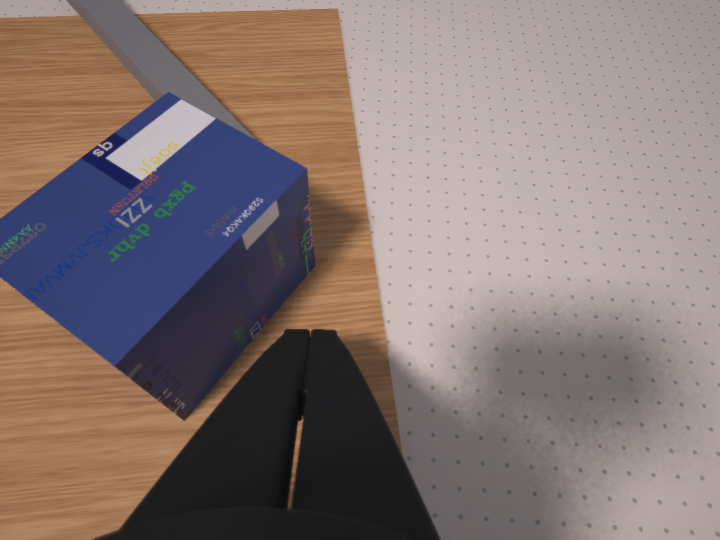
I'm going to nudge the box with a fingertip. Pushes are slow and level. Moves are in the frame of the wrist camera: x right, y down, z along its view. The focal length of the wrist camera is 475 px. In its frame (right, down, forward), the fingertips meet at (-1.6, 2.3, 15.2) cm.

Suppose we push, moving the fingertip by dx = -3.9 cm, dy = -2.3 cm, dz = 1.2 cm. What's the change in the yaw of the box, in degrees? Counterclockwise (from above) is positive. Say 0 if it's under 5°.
0

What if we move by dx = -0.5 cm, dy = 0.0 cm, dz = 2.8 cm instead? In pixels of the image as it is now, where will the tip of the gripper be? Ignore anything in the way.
(305, 331)

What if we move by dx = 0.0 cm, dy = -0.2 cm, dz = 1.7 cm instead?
(315, 328)

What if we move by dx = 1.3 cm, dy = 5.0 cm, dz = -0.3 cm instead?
(350, 501)

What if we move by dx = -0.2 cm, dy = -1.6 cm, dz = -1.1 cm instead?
(299, 293)

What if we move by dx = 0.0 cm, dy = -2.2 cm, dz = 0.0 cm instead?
(309, 275)

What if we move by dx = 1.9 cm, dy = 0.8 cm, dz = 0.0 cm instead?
(371, 367)

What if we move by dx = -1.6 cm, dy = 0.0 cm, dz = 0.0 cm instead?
(259, 342)
